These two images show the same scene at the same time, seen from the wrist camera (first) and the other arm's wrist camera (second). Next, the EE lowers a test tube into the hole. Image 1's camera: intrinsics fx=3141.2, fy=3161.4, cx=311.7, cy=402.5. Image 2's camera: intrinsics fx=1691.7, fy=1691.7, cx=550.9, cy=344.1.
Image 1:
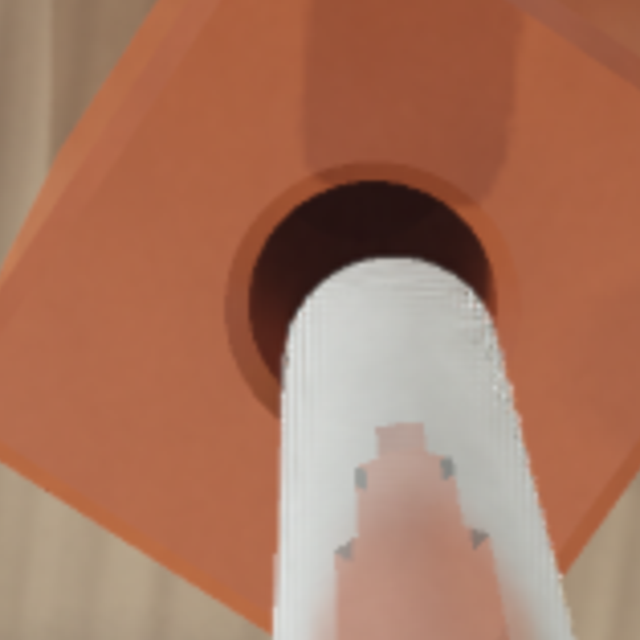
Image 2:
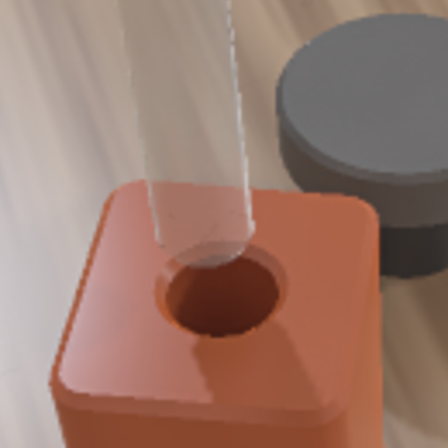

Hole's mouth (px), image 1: (372, 309)
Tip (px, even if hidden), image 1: (392, 360)
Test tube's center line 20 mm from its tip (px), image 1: (405, 480)
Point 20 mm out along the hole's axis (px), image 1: (379, 415)
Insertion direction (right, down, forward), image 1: [0.00, -0.25, 0.97]
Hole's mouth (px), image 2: (221, 288)
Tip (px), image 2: (205, 236)
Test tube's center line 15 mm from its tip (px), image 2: (190, 126)
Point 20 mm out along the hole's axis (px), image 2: (203, 148)
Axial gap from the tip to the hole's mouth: 7.6 mm
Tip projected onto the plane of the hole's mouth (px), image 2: (212, 286)
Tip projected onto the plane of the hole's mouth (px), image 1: (389, 322)
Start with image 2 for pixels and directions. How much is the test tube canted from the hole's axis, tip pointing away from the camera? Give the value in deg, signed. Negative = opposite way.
0
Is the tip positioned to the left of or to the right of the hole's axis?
Left
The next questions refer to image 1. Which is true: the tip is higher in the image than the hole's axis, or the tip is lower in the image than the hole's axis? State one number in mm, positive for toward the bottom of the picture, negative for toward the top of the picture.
0.7
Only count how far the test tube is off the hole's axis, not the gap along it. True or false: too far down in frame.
True
